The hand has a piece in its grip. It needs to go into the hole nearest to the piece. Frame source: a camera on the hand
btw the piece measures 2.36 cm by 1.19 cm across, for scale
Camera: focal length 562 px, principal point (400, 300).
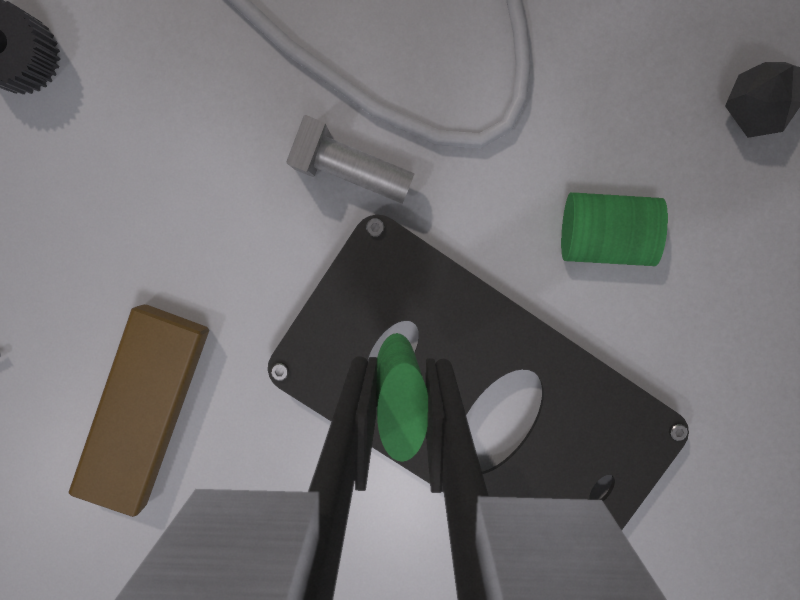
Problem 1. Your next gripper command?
Tilt the piece's tail end 3° toward the top of the picture, pivoting on its leading end. Roll it 33° clockwise, as seen from its tail end. Move the piece 1 mm toward the bottom of the picture. Then guide it straight in.
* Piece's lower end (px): (395, 373)
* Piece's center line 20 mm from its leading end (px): (400, 396)
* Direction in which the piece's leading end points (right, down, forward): [-0.06, -0.15, 0.99]
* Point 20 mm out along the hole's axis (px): (393, 366)
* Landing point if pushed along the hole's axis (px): (393, 350)
